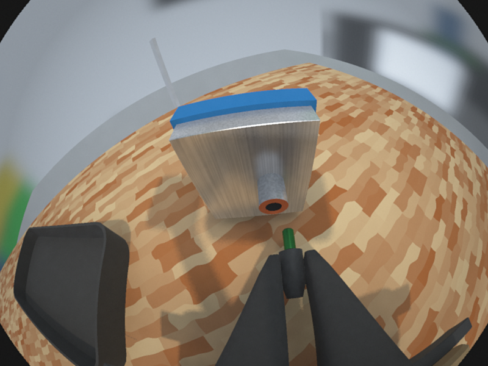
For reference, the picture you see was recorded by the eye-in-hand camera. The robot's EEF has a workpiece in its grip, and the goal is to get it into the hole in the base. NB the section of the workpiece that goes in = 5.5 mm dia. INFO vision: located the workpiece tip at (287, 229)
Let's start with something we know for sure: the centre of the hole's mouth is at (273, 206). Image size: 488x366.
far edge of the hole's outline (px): (274, 210)
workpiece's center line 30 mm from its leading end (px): (294, 292)
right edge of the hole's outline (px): (281, 205)
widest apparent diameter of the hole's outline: 17 px
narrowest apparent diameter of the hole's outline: 8 px
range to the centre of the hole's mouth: 6.6 cm
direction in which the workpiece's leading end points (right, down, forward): [-0.02, -0.80, 0.59]
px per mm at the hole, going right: 2.7
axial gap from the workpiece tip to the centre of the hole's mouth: 1.2 mm
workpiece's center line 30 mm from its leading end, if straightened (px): (294, 292)
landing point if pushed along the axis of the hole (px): (287, 227)
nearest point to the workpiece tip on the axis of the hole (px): (274, 209)
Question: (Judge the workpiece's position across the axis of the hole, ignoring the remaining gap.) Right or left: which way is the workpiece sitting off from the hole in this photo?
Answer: right
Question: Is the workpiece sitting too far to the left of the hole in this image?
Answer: No
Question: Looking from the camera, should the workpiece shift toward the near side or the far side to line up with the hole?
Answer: Near side
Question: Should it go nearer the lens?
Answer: Yes
